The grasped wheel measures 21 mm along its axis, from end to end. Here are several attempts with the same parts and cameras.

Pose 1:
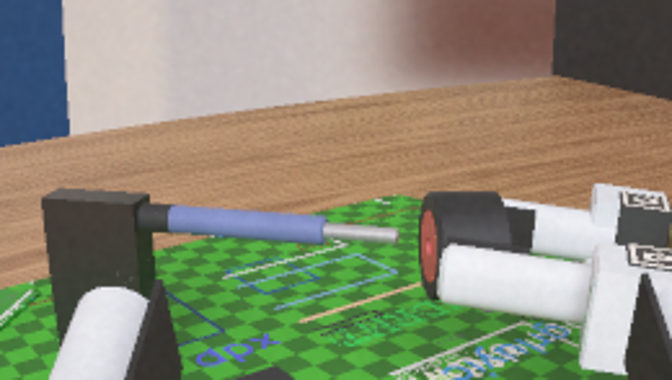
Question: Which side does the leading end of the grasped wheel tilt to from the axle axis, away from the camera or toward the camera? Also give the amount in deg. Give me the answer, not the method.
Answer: toward, 21°
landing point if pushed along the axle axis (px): (397, 243)

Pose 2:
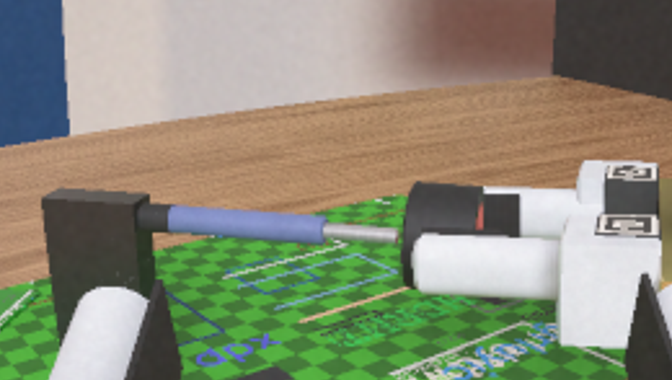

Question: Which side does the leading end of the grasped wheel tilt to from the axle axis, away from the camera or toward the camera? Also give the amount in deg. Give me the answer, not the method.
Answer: 0°
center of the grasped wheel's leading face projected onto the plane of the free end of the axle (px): (399, 234)
